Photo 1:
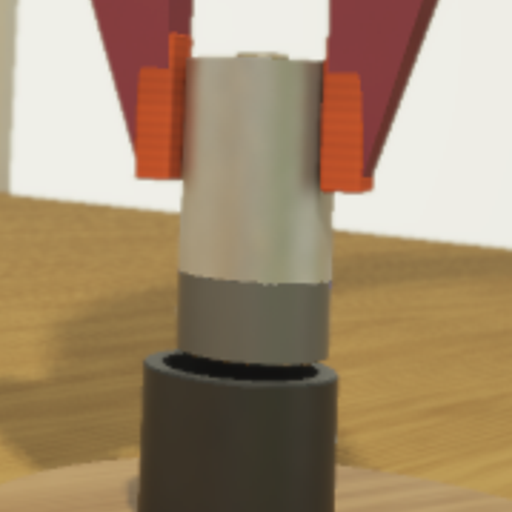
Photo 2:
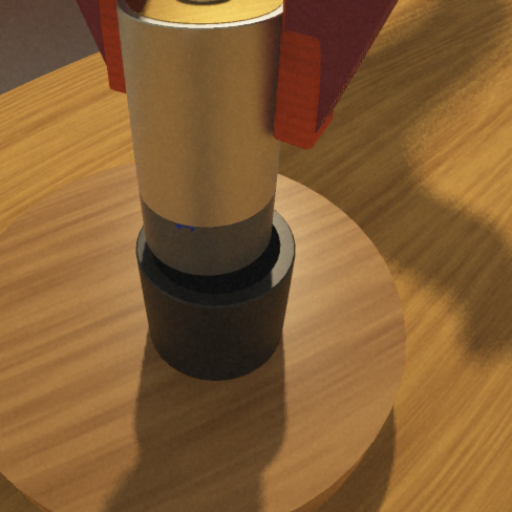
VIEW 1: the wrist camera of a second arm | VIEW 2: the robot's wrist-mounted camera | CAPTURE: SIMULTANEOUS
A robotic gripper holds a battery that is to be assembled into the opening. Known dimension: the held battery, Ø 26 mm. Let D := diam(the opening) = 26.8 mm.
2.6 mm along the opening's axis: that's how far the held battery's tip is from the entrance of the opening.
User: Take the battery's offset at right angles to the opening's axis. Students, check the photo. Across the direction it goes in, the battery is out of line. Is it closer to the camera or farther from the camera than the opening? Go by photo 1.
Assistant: Closer
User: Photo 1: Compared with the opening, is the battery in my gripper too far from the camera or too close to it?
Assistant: It's too close to the camera.
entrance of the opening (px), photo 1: [240, 365]
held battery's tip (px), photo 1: [251, 352]
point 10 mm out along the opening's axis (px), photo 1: [242, 306]
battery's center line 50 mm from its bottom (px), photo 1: [261, 60]
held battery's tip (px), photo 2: [208, 227]
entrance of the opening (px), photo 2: [215, 242]
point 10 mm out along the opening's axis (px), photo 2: [215, 207]
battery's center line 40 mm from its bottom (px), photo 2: [205, 50]
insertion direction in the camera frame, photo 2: [0.00, 0.63, 0.78]
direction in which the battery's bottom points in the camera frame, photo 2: [0.00, 0.63, 0.78]
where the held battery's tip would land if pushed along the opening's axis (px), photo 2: [208, 236]
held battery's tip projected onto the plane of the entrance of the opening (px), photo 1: [250, 367]
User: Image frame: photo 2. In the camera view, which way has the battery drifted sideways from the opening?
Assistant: To the left
